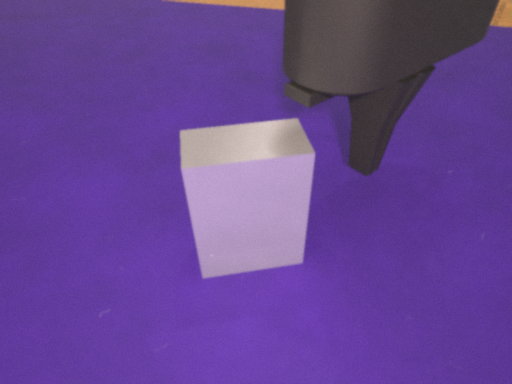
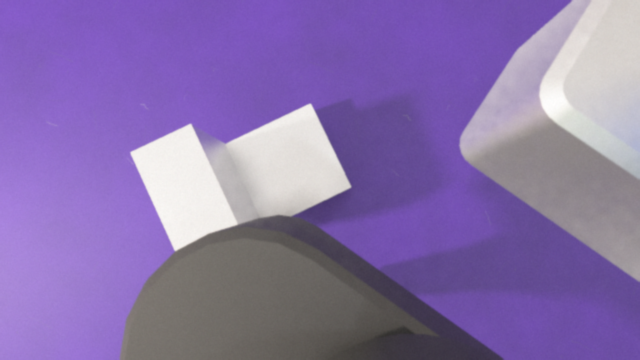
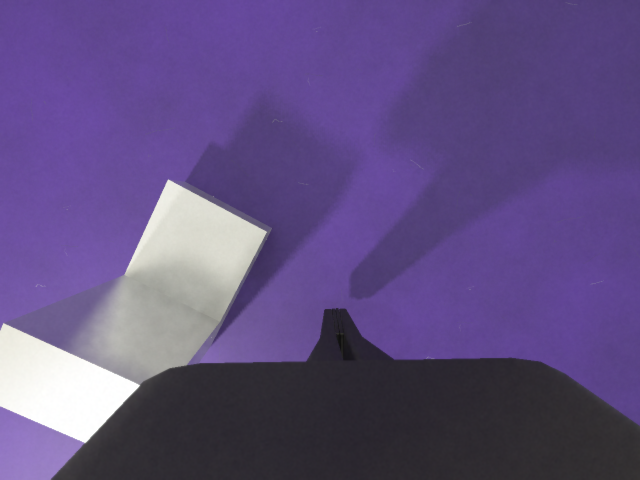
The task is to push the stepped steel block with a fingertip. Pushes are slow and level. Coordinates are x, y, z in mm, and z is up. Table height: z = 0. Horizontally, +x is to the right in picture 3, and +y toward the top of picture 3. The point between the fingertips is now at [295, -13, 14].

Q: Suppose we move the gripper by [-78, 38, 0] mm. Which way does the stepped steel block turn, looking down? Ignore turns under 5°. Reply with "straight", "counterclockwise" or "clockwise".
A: counterclockwise

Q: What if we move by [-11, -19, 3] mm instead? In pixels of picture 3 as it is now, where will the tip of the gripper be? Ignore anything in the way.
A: [313, 356]

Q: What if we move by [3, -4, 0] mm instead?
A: [340, 327]
